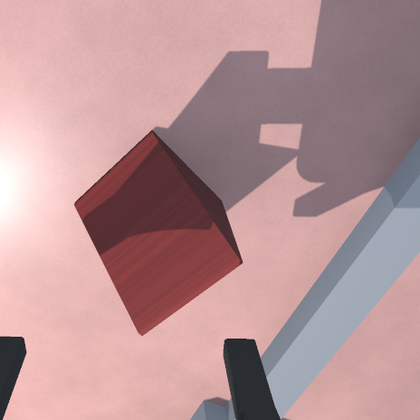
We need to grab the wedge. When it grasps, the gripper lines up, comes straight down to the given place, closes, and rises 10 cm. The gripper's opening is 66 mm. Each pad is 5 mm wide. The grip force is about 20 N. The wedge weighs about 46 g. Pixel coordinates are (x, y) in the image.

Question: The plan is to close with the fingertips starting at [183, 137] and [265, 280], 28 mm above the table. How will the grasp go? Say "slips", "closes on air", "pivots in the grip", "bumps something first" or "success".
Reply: slips
